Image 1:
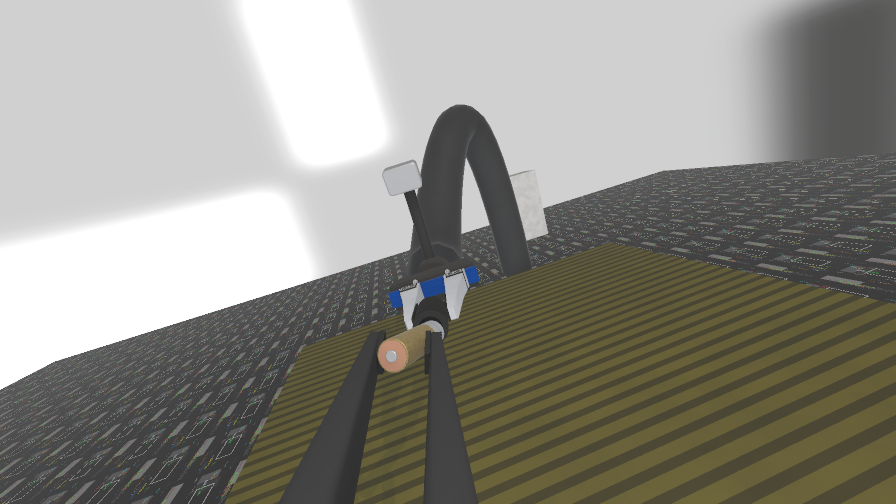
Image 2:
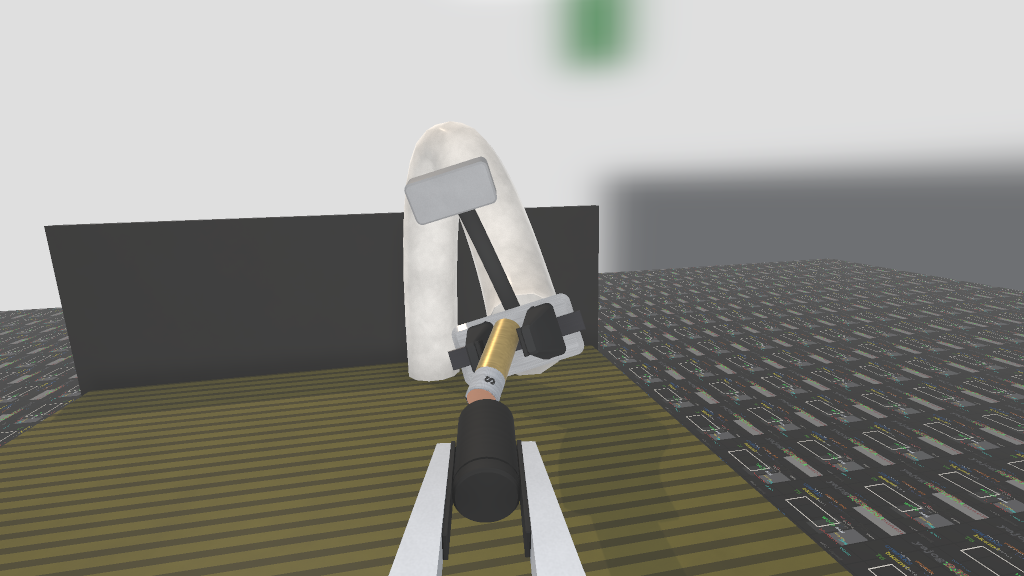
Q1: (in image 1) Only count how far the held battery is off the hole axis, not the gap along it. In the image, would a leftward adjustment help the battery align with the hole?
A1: Yes
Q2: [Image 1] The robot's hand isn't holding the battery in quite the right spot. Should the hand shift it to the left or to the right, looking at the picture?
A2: It should shift it to the left.
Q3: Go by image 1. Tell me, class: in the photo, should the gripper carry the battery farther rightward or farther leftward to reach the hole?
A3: It should carry it farther leftward.
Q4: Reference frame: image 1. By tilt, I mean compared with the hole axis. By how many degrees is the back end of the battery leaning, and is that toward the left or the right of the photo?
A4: 19°, toward the left.
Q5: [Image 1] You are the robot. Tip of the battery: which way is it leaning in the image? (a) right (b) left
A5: a
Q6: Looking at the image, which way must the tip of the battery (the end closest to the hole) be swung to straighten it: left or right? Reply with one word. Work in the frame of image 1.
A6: left
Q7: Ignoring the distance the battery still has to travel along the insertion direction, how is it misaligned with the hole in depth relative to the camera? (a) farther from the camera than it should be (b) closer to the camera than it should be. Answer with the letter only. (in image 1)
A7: b
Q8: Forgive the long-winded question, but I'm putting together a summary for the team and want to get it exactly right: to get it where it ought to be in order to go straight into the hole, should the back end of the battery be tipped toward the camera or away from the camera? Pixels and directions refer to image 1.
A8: Away
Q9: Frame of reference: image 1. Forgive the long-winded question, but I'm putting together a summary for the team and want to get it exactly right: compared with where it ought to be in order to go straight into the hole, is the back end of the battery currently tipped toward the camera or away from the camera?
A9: Toward
